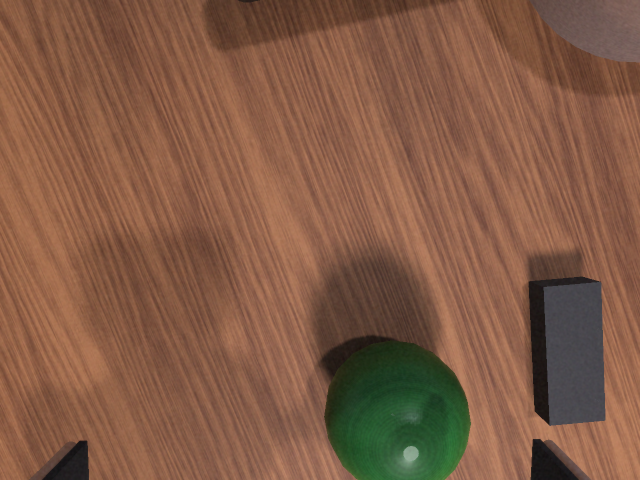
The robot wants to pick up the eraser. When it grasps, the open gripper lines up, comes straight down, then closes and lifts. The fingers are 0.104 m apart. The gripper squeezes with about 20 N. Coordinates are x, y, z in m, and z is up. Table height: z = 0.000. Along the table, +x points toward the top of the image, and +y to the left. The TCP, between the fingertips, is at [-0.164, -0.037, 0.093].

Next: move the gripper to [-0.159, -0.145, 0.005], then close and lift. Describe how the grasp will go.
It's held firmly, and lifts cleanly.
